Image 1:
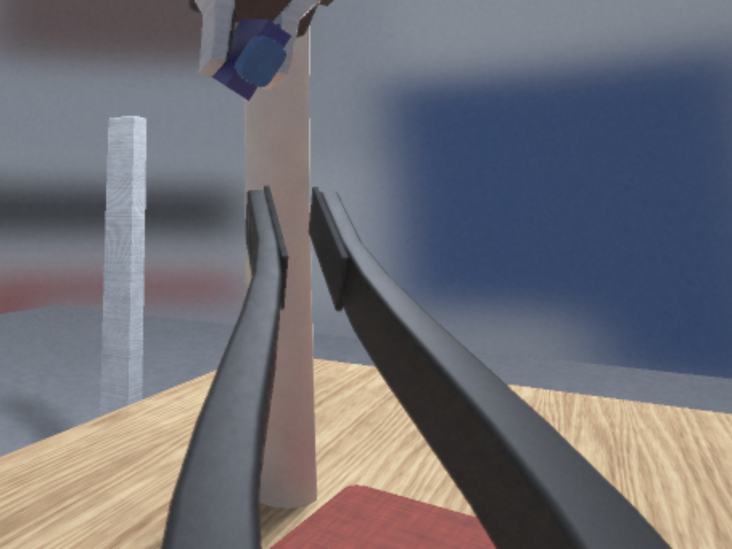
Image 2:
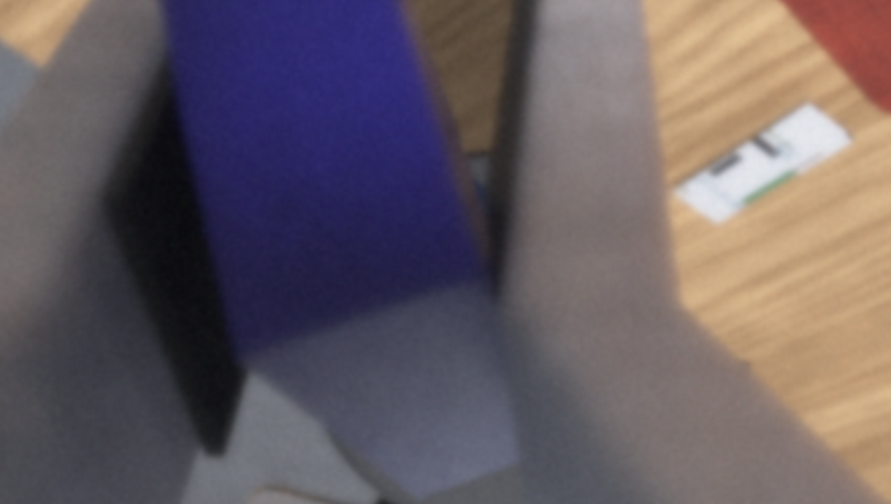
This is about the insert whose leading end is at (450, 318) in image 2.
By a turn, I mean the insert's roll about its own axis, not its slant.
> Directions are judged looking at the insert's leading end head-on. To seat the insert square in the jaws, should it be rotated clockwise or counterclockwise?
counterclockwise
